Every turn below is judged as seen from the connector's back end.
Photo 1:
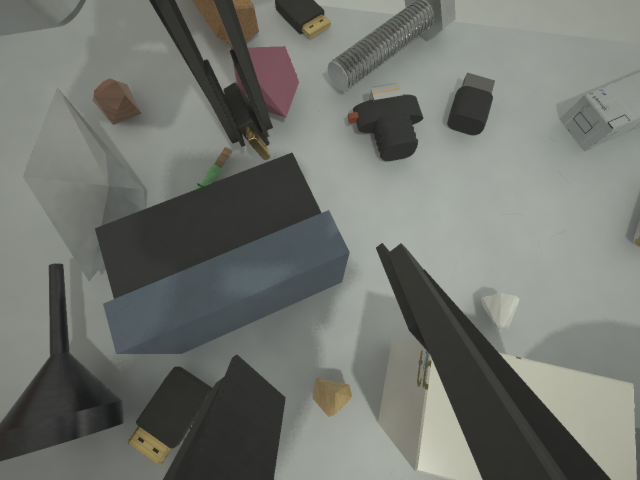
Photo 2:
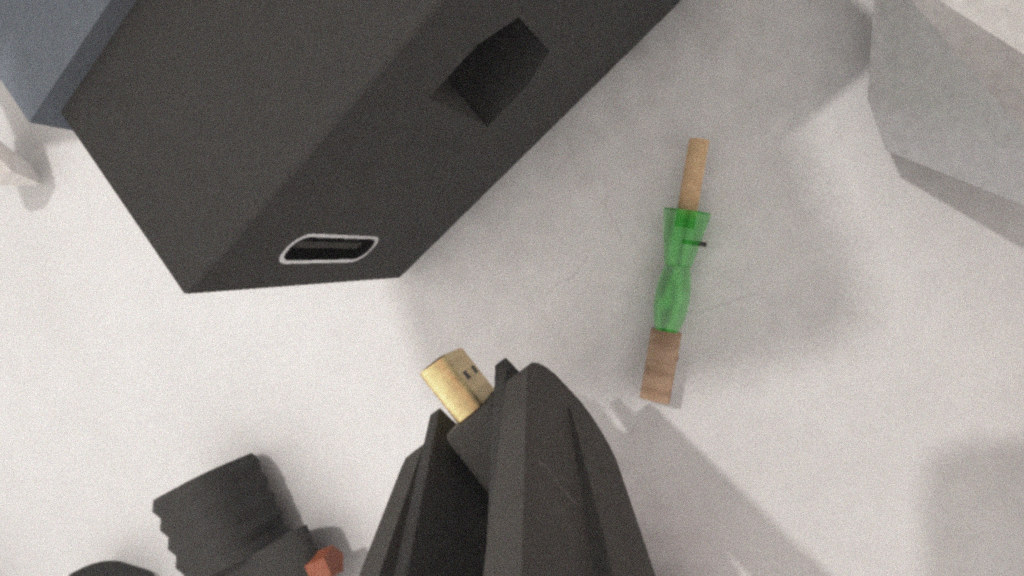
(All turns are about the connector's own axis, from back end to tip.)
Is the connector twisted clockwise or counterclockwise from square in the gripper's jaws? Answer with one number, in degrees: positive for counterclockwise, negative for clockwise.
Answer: -11

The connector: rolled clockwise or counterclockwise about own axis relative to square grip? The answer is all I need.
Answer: Clockwise
